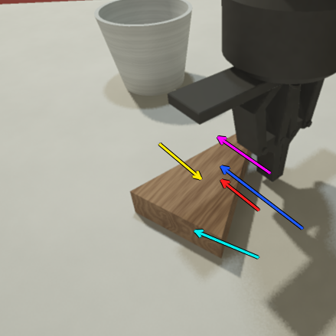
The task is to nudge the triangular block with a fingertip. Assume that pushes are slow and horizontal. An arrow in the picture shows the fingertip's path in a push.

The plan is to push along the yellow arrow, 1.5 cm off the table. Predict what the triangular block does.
It slides along with almost no turn.
